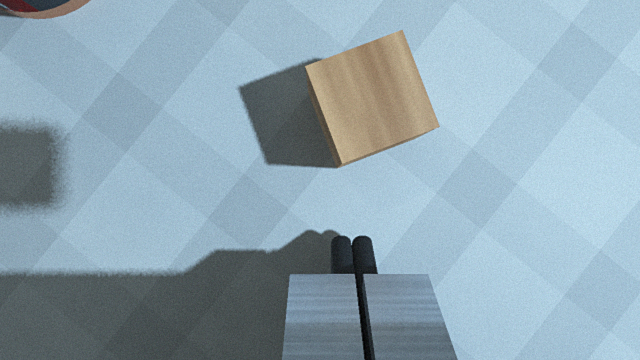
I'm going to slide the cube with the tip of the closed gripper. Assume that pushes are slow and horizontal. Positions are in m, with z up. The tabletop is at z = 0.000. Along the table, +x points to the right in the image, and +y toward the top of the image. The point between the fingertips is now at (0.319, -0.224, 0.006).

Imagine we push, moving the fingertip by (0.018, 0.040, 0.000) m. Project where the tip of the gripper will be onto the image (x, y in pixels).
(406, 133)

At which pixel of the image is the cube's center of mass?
(365, 107)

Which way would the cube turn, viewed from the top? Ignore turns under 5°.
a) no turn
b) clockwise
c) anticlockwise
c
